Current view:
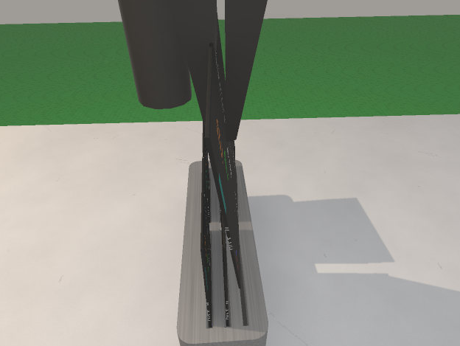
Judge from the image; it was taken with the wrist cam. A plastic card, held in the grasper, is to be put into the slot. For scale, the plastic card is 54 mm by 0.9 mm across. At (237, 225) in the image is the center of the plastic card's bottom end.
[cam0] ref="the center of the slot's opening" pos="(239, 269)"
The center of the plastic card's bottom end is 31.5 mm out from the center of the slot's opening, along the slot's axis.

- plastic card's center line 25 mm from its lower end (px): (233, 195)
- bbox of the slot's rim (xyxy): [233, 229, 247, 323]
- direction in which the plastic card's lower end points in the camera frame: [0.09, 0.61, 0.79]
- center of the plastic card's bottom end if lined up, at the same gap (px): (240, 226)
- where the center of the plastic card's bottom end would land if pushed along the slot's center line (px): (237, 268)
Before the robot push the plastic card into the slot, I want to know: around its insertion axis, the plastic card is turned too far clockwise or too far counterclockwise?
Too far clockwise
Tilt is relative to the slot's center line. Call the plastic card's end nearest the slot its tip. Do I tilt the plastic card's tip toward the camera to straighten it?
Yes.
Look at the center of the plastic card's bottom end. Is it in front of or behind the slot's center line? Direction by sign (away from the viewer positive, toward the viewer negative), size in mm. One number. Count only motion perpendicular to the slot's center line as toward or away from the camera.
0.6
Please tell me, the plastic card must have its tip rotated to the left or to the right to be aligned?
To the left.
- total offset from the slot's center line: 1.3 mm
